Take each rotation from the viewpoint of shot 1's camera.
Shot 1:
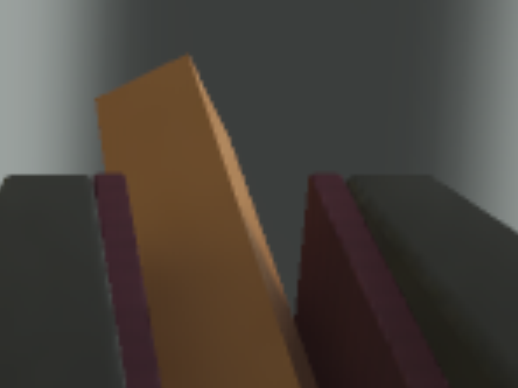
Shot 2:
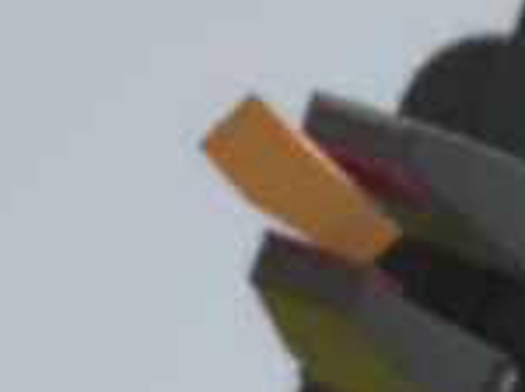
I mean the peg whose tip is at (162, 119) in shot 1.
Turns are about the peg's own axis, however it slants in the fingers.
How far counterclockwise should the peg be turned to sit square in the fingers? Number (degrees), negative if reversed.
-28

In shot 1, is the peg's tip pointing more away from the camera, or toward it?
Away
